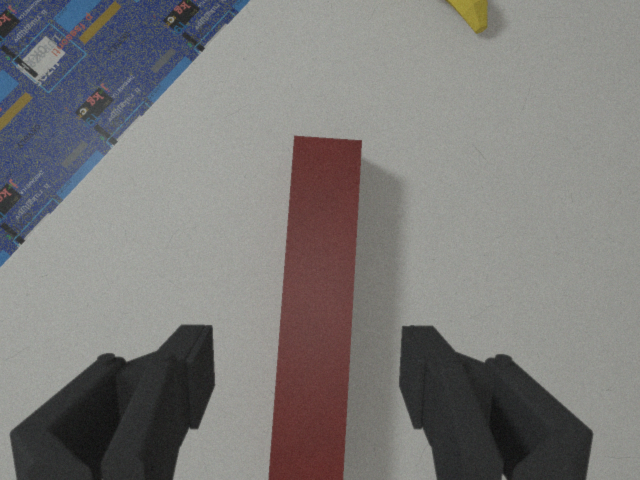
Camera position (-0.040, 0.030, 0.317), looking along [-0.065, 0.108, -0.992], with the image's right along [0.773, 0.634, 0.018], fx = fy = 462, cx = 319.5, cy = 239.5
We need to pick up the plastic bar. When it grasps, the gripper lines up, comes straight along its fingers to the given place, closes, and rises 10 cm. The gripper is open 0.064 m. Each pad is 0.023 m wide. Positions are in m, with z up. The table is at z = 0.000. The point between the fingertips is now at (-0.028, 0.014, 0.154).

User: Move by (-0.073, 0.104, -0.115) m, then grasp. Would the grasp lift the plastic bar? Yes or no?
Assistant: No

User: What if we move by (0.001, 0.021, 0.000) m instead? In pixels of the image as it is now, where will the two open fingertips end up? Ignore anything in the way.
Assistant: (255, 310) and (438, 311)

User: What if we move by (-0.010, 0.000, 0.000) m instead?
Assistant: (191, 336) and (376, 336)

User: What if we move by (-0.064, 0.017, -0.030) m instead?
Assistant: (140, 214) and (292, 216)

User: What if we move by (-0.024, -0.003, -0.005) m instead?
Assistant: (160, 317) and (339, 318)

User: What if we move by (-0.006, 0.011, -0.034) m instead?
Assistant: (237, 315) and (389, 315)

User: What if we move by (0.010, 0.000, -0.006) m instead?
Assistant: (237, 371) and (416, 371)

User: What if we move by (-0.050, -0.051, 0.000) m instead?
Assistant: (2, 380) and (192, 380)

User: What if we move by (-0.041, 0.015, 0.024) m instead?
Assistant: (127, 237) and (340, 238)
